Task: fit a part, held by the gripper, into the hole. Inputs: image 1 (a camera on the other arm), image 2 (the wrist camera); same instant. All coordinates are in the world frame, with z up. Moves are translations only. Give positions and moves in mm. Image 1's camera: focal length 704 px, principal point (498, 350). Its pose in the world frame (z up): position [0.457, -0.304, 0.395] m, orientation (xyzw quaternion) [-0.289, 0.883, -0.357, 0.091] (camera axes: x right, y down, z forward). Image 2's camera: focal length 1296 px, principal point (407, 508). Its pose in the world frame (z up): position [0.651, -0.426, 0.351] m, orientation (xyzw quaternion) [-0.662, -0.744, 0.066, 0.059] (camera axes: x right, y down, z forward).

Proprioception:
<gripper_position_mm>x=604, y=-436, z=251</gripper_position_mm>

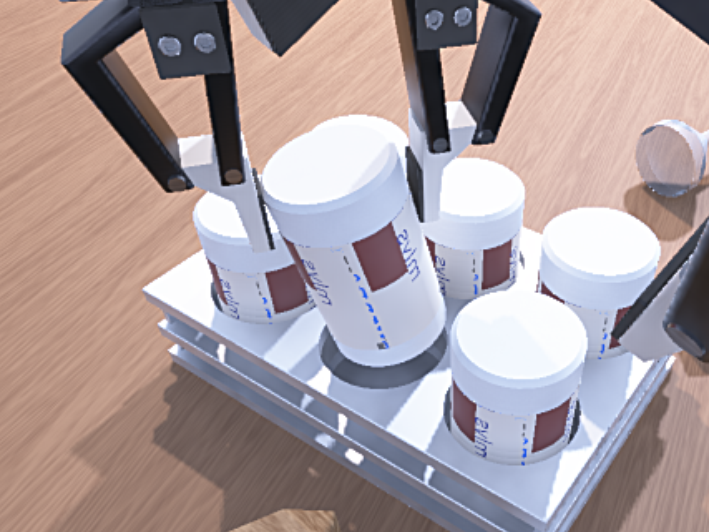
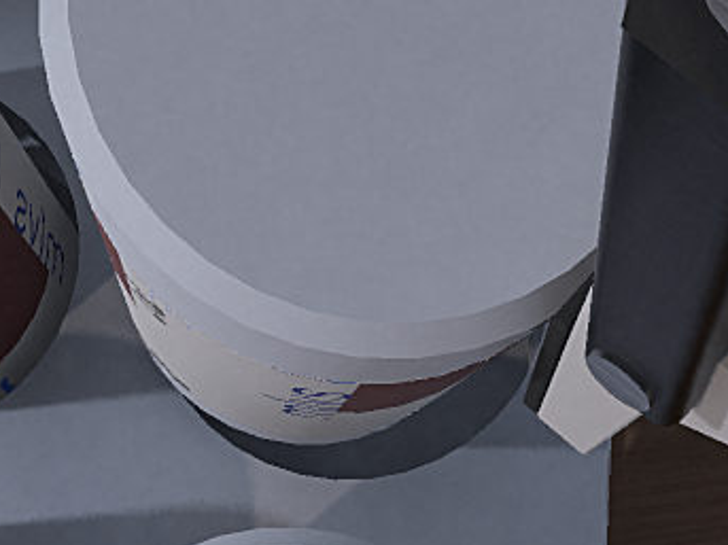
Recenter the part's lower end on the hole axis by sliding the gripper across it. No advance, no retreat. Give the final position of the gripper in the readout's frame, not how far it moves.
x=604, y=-431, z=251
